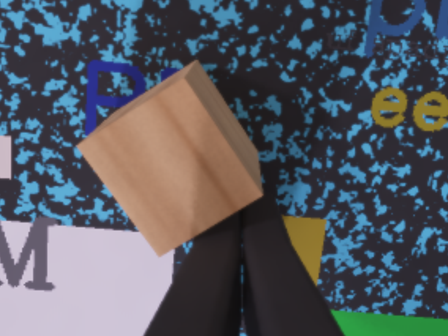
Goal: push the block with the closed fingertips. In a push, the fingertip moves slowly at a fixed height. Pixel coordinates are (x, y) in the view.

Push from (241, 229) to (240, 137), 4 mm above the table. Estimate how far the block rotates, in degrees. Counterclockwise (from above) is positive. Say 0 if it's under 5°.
29
